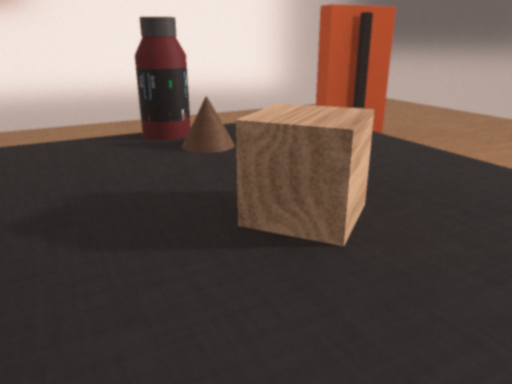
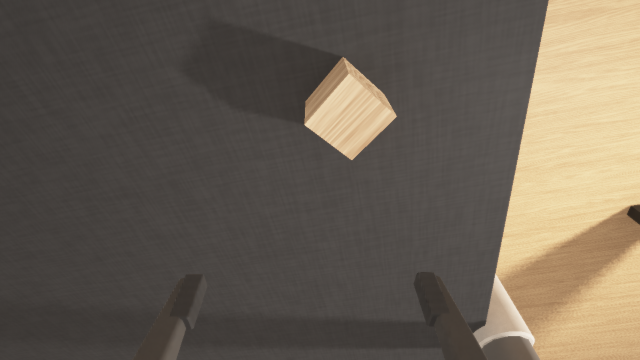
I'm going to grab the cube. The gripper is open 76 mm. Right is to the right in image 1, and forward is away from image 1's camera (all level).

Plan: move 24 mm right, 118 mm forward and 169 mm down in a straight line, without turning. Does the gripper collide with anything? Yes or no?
No
